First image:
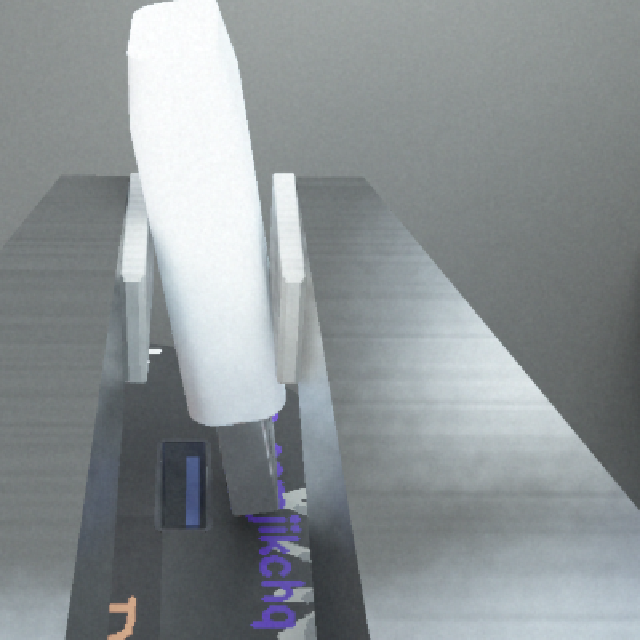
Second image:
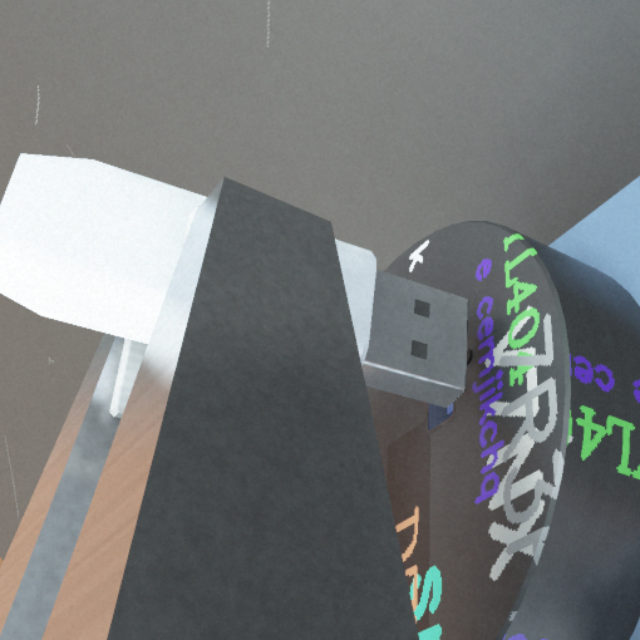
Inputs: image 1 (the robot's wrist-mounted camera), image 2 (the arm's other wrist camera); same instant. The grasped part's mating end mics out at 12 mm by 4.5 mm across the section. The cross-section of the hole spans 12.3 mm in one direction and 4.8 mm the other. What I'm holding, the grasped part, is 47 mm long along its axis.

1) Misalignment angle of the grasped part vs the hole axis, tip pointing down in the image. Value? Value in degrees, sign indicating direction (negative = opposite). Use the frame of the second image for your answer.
-3

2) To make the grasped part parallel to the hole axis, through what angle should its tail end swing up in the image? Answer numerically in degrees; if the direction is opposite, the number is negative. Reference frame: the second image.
3

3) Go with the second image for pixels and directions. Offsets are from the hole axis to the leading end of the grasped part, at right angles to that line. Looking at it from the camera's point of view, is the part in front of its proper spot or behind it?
front

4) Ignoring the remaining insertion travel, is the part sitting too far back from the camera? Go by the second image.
No.

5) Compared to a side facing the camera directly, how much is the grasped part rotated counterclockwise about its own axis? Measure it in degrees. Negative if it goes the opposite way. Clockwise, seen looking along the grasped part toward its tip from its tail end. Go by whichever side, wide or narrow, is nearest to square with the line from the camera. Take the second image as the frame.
35

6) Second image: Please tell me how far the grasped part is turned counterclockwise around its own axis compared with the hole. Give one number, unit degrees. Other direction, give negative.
0

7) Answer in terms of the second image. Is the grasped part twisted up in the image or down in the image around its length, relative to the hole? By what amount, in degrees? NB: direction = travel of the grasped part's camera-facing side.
0 deg

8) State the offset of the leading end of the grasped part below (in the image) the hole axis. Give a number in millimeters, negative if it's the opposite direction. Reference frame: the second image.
-3.2

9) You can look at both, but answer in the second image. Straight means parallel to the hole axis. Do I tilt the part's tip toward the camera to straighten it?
No.

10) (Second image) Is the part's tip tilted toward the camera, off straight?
Yes.
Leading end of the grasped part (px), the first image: (254, 473)
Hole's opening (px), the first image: (183, 483)
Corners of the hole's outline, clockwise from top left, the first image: (161, 442), (207, 442), (208, 528), (158, 529)
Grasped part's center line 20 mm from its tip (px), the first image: (224, 306)
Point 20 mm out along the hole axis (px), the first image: (183, 324)
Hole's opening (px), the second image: (440, 376)
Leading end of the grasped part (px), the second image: (459, 352)
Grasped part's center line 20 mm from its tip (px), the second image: (285, 301)
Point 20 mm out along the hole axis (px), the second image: (287, 322)
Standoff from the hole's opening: 2.5 mm
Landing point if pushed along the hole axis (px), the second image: (477, 359)
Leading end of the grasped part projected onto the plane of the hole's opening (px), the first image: (253, 491)
